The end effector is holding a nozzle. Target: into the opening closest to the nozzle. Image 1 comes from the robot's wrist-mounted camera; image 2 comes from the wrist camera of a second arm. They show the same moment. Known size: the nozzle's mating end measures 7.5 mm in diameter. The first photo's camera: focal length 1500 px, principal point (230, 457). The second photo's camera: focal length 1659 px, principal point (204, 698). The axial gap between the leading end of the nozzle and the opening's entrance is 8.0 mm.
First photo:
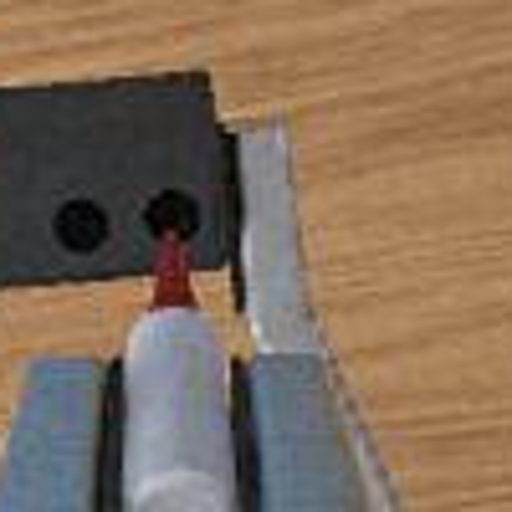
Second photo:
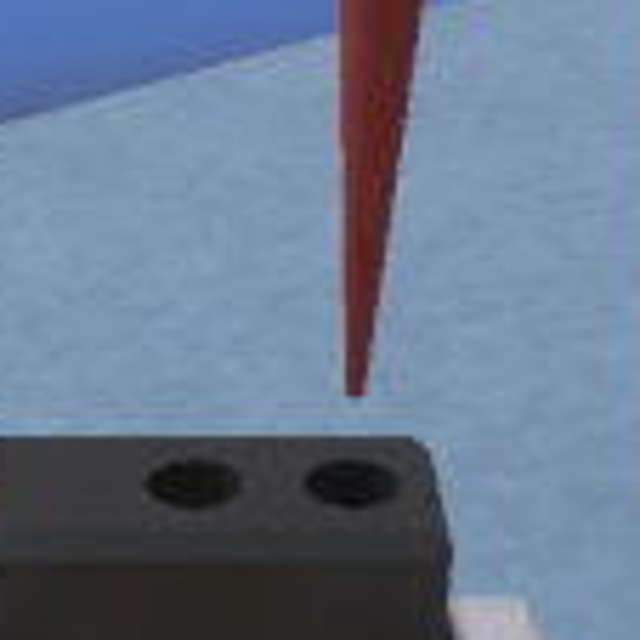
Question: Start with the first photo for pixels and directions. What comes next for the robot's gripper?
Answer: It's lined up and straight, so guide it straight in.
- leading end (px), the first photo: (171, 234)
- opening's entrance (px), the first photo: (172, 217)
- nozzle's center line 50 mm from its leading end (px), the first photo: (176, 383)
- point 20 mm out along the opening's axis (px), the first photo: (173, 265)
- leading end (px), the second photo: (355, 394)
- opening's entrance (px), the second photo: (352, 483)
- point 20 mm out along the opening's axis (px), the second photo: (366, 248)
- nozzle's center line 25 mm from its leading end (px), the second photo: (376, 68)
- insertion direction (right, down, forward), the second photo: [0.00, 0.80, 0.60]
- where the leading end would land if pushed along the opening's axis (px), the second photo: (349, 482)
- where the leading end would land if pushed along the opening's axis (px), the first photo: (171, 216)
